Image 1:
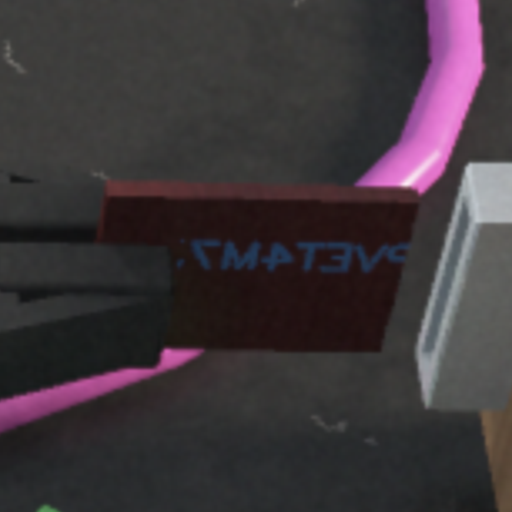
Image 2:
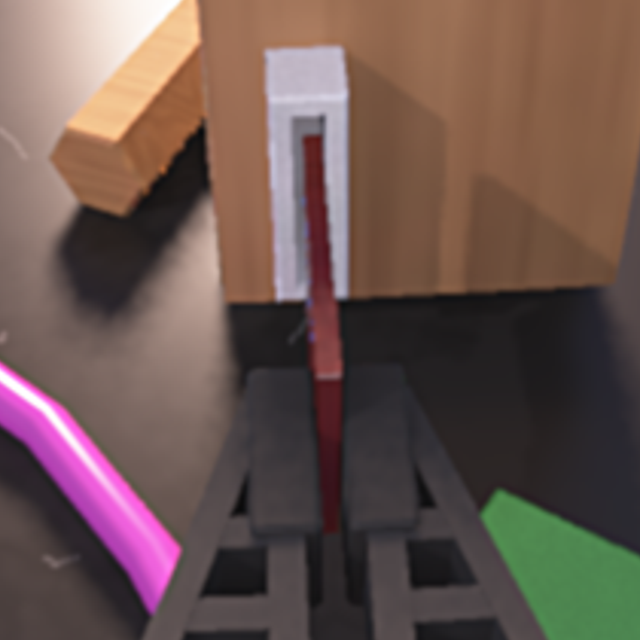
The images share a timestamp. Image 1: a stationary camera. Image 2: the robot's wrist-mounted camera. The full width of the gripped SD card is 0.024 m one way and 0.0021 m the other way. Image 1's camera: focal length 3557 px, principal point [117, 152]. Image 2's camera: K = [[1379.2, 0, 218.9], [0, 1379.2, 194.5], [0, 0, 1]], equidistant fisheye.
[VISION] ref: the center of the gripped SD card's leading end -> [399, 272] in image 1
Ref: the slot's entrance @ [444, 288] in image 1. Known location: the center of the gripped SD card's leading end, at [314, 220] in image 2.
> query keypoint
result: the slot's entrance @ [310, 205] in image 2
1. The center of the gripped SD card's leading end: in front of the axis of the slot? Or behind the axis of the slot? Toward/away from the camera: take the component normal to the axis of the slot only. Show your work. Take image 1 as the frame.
Image 1: leading end at [399, 272], slot at [444, 288]
Image 2: leading end at [314, 220], slot at [310, 205]
Let g be the gap along the axis, d the offset away from image 1's camera, and s the offset downward in image 1
s ≈ -1.6 mm
In image 1 it looks 4.7 mm out along the axis: 0.97 g + 0.22 d = 4.7
In image 2 it looks 0.3 mm across the axis (right is positive): -0.68 d + 0.73 s = 0.3
Solving: g = 5.3 mm, d = -2.2 mm
Answer: in front

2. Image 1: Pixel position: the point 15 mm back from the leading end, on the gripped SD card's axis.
[257, 269]

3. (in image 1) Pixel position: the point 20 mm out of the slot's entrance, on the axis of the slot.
[255, 284]

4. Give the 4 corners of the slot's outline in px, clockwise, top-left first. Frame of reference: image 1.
[465, 193], [470, 220], [425, 379], [421, 352]

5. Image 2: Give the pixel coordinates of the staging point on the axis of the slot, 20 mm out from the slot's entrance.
[319, 340]

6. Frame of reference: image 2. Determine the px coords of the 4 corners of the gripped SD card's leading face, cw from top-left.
[301, 133], [322, 132], [324, 297], [306, 298]

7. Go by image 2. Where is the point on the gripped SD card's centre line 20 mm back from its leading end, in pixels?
[323, 362]

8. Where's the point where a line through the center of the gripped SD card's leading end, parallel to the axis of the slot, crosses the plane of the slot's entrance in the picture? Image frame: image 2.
[311, 187]

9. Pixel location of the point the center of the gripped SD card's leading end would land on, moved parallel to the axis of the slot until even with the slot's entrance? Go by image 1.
[449, 273]
